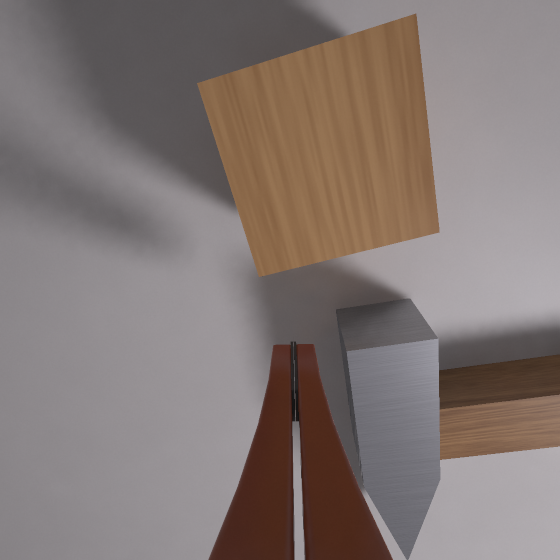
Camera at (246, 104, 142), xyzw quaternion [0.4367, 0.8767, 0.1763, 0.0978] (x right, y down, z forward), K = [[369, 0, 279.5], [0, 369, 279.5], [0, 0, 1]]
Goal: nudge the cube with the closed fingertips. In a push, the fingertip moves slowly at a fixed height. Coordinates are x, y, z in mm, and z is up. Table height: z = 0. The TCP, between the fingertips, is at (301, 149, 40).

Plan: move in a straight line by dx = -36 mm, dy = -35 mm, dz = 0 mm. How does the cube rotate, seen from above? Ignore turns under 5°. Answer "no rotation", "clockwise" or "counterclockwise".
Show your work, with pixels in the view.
The push goes from (293, 355) to (272, 203).
In the view, it goes mostly up.
The center of mass is at (318, 154). Projected to the push's height, it's at (323, 159).
The push's line passes left of the center of mass.
Pushing up, left of the center of mass, turns it clockwise.
Answer: clockwise

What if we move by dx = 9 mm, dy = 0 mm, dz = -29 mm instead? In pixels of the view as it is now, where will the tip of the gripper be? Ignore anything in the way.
(278, 328)

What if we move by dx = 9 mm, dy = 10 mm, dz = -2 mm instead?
(300, 384)

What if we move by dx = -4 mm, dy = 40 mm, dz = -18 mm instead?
(380, 373)

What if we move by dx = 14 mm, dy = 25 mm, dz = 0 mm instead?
(325, 417)

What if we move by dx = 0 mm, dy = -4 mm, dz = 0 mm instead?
(283, 348)

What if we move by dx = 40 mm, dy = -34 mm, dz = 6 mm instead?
(136, 394)

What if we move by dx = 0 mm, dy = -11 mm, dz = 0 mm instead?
(267, 338)

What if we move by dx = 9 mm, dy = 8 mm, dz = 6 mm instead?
(296, 395)
